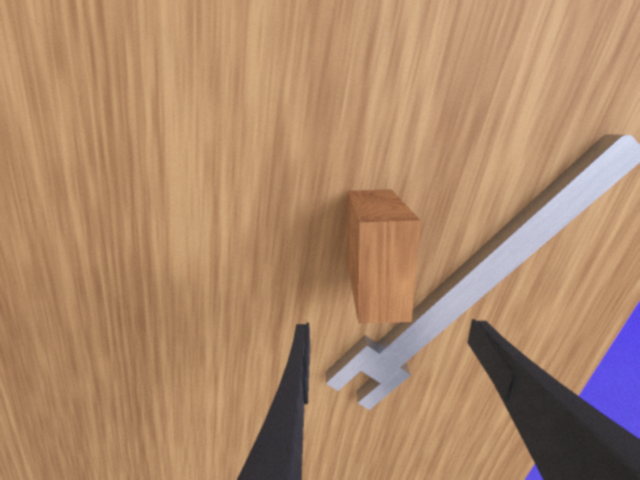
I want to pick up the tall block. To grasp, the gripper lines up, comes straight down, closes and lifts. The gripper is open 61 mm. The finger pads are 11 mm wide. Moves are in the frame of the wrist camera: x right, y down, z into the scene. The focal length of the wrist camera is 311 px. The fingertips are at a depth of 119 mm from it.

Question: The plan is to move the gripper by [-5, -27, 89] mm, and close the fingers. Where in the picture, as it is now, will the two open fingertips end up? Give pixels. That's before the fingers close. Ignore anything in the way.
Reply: [307, 254] and [398, 252]

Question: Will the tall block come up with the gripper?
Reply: No.

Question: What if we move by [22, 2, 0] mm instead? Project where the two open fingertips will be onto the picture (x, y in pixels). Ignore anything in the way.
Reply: [368, 340] and [527, 337]
